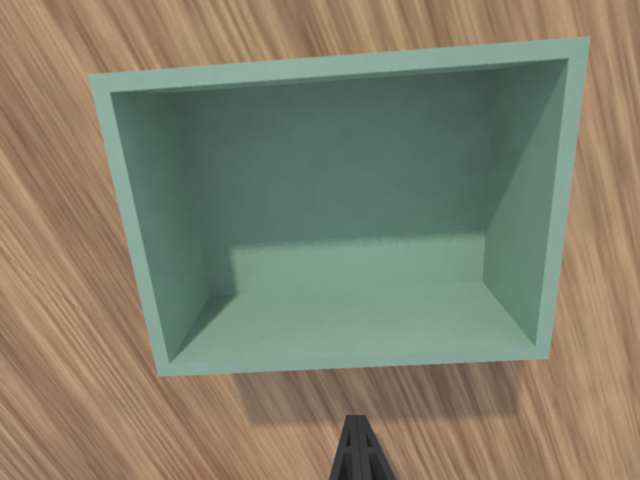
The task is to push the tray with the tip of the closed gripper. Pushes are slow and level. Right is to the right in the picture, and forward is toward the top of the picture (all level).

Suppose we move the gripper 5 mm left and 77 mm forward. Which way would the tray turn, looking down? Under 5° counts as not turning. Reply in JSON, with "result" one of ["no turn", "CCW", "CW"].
{"result": "no turn"}

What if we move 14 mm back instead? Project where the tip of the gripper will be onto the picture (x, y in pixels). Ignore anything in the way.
(354, 454)
